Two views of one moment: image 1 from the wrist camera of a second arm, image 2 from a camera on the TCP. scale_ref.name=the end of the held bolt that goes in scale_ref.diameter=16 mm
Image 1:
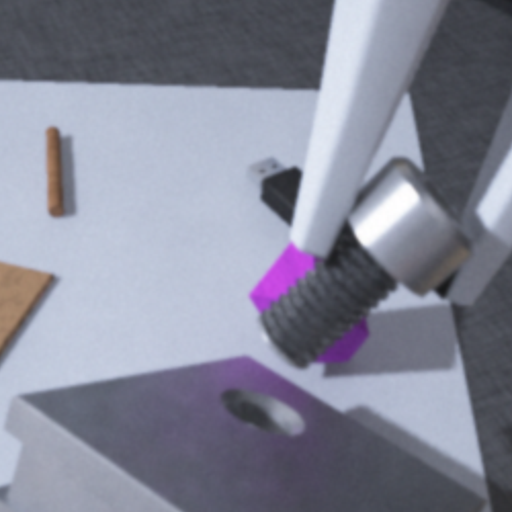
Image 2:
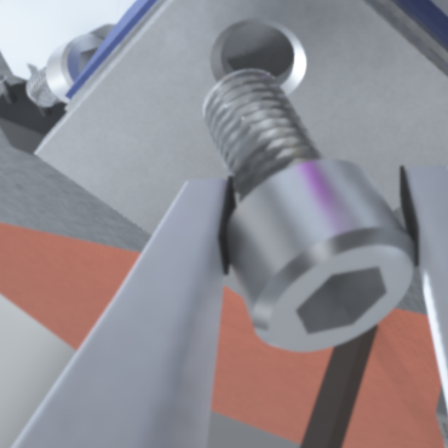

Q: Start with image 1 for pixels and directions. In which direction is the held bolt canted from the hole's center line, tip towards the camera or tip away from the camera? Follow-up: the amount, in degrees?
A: 4 deg away

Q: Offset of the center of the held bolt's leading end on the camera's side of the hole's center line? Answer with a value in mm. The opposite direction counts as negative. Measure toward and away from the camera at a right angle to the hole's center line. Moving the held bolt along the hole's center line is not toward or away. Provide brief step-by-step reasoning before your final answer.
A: Image 1: tip at (281, 343), hole at (262, 411)
Image 2: tip at (241, 101), hole at (257, 62)
Let g be the gap along the axis, d the offset away from image 1's camera, and s the offset to the right in image 1
s ≈ -1.8 mm
In image 1 it looks 15.1 mm out along the axis: 0.93 g + 0.37 d = 15.1
In image 2 it looks 7.7 mm out along the axis: 0.44 g - 0.89 d + 0.13 s = 7.7
Solving: g = 16.5 mm, d = -0.7 mm
Answer: 0.7

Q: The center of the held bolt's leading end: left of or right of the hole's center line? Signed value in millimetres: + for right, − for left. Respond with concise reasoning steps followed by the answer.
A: Tip at (281, 343), hole at (262, 411)
Gap along the axis ≈ 16.6 mm
Pushed straight in, it lands at (254, 409)
Its miss has a component of 8.0 px left
Scale that way ≈ 4.48 px/mm
Offset = 8.0 / 4.48 = 1.8 mm
Answer: -1.8

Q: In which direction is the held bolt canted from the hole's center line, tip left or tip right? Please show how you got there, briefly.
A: Tip at (281, 343)
30 mm back along its center line: (385, 249)
If it were straight, that would be at (334, 211)
The difference has a component of 61.9 px right
At about 4.95 px/mm, that's 61.9 / 4.95 = 12.5 mm
Its back end leans asin(12.5 / 30) = 25° that way, so its tip points left
Answer: left
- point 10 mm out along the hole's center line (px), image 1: (278, 372)
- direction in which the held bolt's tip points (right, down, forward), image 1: [-0.71, 0.58, 0.39]
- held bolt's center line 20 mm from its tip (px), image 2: (279, 174)
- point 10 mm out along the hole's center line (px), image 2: (254, 84)
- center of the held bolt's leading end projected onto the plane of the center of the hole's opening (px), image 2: (248, 63)
